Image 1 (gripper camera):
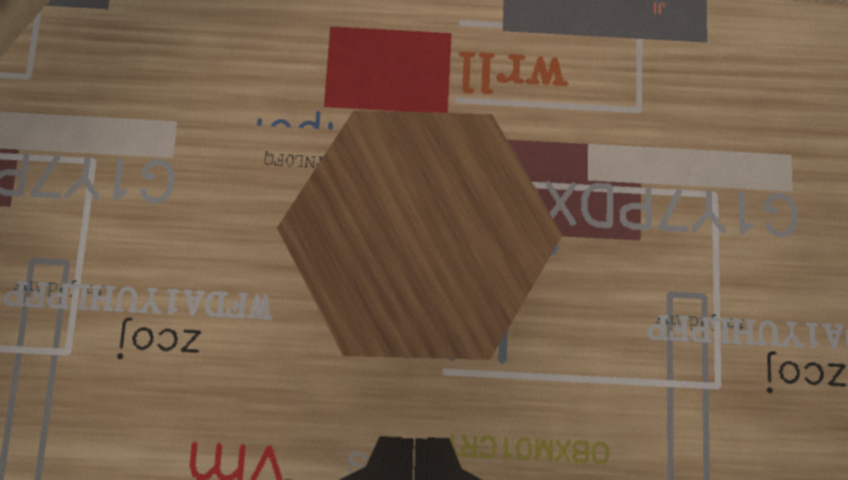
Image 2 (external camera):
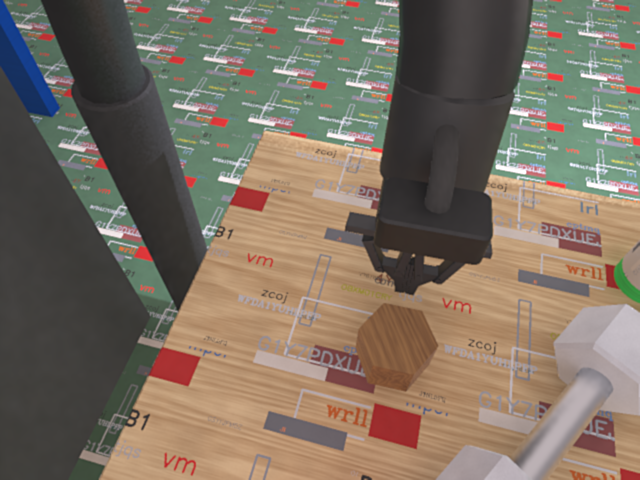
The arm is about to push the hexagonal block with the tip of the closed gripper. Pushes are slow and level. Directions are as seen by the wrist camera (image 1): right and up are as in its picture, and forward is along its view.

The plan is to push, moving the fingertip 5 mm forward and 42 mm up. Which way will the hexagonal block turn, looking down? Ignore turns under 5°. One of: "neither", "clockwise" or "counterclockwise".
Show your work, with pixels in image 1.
The push goes from [413, 461] to [416, 270].
In image 1, it goes mostly up.
The center of mass is at [419, 242].
The push's line passes through the center of mass.
Pushing up, through the center of mass, slides it with almost no turn.
Answer: neither
